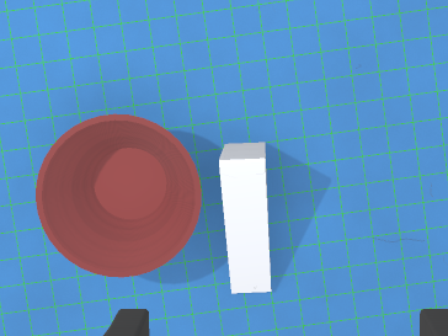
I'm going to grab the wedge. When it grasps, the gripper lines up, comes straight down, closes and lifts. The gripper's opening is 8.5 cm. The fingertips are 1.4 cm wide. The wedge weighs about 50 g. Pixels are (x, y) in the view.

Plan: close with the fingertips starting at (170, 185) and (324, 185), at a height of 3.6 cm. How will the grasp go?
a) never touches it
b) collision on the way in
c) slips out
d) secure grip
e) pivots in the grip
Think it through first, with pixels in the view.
Way in: clear.
The fingers overlap it by 0.6 cm from their tips.
Width at the pads: 2.4 cm
Once gripped, the pads press on it head-on.
Weight: about 50 g
Center of mass: (246, 203), 1.8 cm horizontally from the middle of where it's gripped
The pads can hold that.
Answer: d
